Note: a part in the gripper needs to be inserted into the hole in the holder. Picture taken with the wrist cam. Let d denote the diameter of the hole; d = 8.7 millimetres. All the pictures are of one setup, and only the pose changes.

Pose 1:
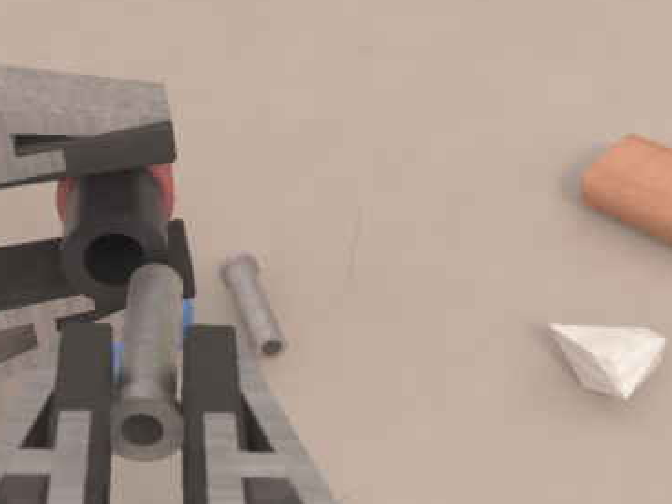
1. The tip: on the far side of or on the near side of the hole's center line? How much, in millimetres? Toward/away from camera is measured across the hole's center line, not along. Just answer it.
far side, 3 mm
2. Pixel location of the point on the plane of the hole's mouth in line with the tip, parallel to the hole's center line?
[155, 278]

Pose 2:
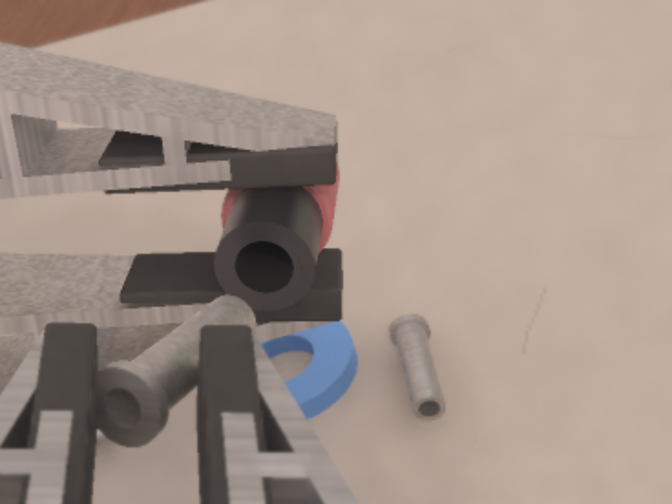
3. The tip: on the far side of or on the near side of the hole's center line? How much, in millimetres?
far side, 2 mm
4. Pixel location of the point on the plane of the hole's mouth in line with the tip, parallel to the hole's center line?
[244, 274]

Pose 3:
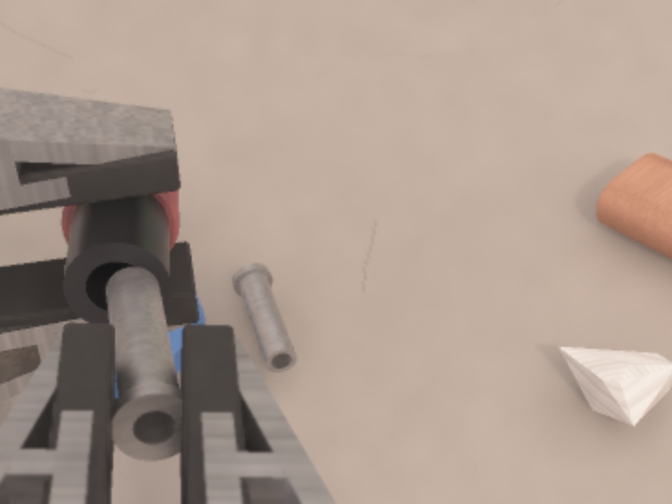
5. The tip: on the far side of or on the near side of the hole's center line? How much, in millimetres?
0 mm
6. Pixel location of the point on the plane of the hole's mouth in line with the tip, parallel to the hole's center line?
[132, 287]

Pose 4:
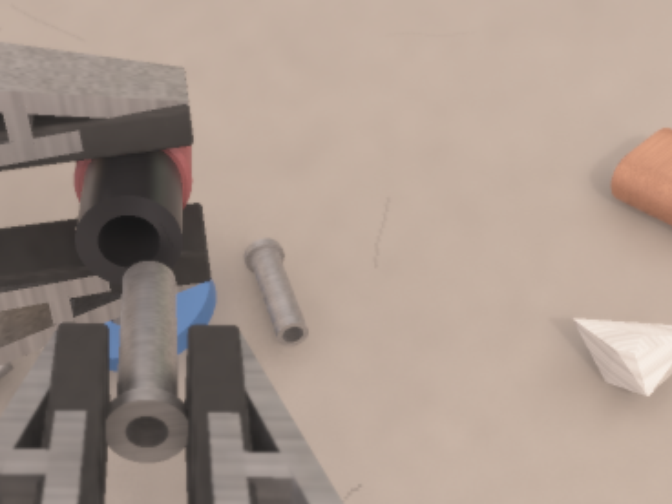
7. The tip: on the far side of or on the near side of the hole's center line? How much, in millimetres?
far side, 4 mm
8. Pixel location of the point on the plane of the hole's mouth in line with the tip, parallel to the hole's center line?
[149, 267]

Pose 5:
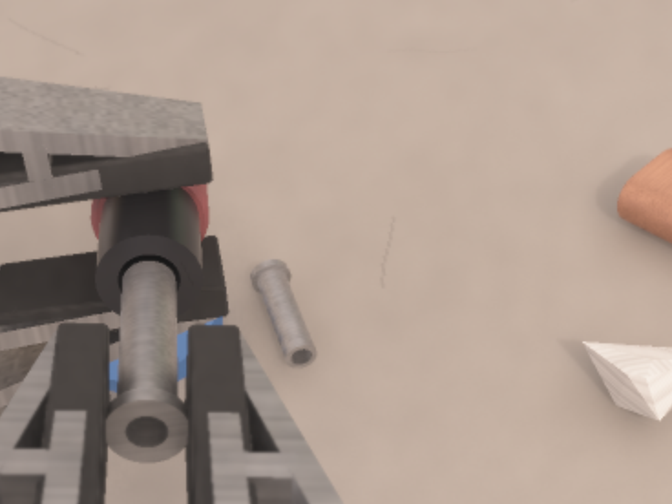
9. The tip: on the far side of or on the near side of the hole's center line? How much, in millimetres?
0 mm
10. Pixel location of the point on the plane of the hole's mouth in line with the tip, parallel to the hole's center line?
[149, 280]

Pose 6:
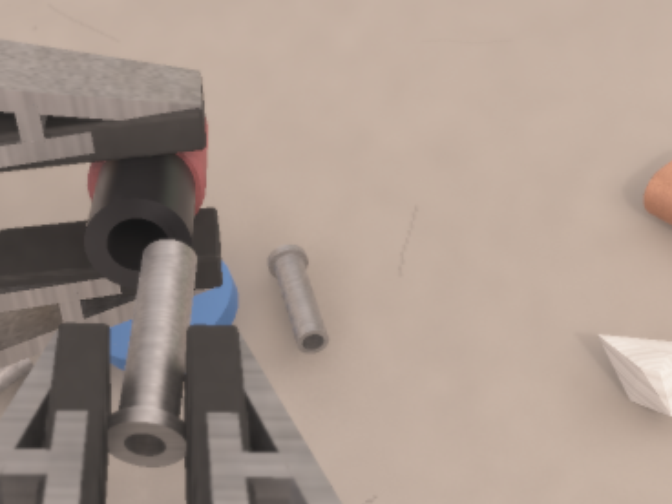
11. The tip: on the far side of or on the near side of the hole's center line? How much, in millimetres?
near side, 1 mm
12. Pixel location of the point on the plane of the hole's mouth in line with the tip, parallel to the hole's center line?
[171, 244]

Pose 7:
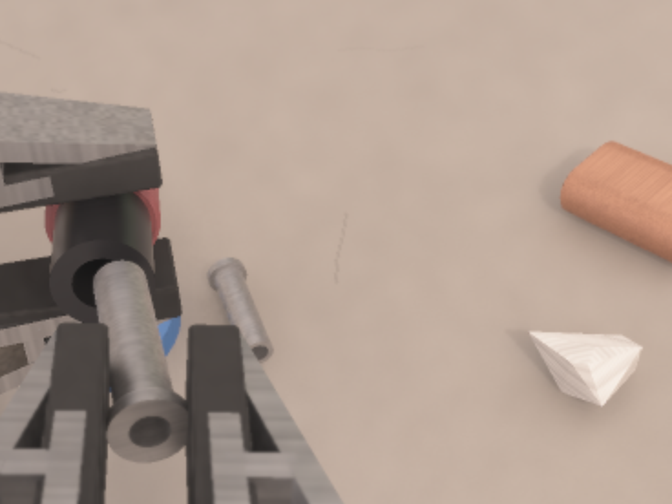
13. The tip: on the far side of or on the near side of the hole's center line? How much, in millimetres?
near side, 2 mm
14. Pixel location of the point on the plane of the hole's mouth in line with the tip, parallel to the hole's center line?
[119, 269]

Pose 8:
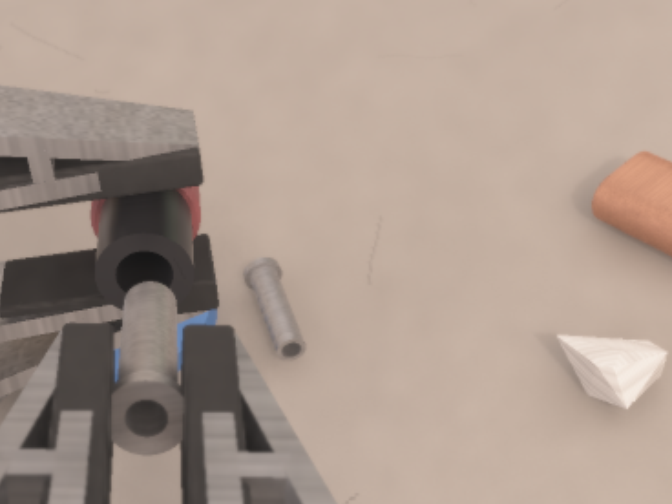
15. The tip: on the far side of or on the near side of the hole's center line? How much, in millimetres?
near side, 2 mm
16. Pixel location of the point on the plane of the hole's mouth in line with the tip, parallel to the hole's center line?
[150, 261]
